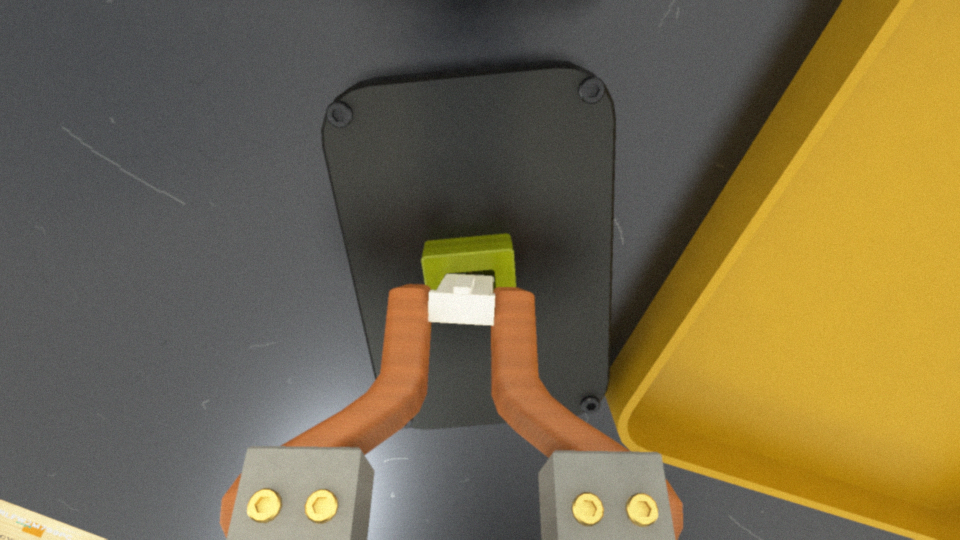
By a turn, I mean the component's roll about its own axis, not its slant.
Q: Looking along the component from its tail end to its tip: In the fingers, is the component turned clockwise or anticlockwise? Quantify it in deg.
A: Clockwise, 0.6°

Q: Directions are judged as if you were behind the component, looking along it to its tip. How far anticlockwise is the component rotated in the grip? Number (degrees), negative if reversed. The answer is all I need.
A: -0.6

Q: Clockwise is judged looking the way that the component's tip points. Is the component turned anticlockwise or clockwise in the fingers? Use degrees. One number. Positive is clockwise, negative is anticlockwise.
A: 0.6
